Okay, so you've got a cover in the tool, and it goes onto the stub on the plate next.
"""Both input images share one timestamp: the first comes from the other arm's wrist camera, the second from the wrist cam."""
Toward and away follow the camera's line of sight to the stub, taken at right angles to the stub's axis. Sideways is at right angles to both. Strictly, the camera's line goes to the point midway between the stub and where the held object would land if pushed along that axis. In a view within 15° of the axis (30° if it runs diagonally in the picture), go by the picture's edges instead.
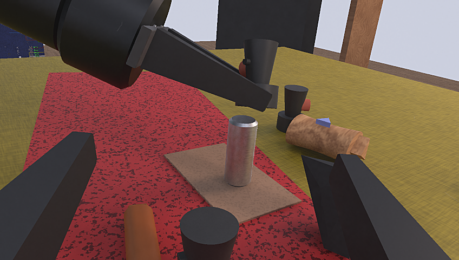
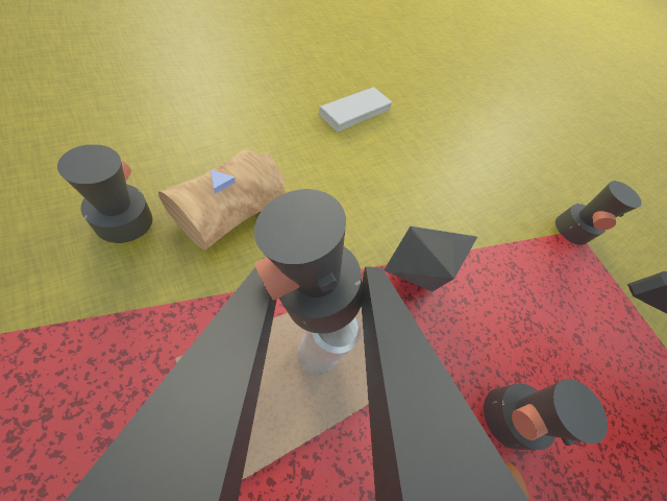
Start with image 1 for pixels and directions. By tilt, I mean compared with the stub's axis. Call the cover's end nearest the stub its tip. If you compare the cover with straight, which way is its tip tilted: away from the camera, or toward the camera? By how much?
Toward the camera, 18.8 degrees

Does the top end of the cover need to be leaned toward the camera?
Yes

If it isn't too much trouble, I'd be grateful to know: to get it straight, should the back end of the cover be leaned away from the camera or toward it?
Toward

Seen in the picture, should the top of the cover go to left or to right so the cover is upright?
right

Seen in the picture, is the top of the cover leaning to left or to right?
left

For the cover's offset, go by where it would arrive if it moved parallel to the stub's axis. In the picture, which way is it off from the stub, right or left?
right

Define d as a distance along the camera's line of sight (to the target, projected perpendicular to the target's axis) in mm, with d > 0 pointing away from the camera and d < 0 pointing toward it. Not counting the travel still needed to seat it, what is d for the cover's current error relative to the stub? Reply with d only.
8.8

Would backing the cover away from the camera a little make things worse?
Yes

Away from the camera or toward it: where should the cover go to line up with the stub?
Toward it
